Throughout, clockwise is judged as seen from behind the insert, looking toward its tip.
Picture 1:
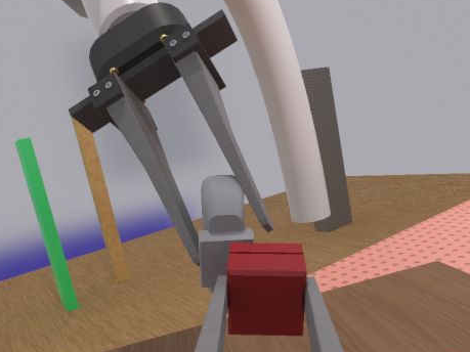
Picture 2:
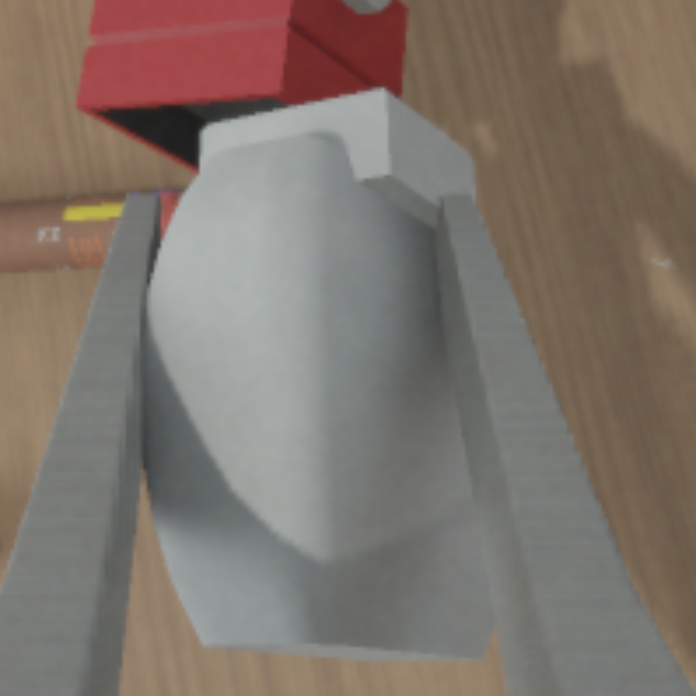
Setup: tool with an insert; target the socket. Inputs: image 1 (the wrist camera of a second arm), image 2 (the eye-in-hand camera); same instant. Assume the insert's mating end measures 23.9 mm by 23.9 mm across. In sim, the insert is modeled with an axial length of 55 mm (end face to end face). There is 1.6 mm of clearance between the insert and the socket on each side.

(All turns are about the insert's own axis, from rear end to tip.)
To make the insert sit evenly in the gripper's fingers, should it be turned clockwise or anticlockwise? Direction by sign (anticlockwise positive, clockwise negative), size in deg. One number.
-30

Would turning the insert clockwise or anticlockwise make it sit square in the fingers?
Clockwise
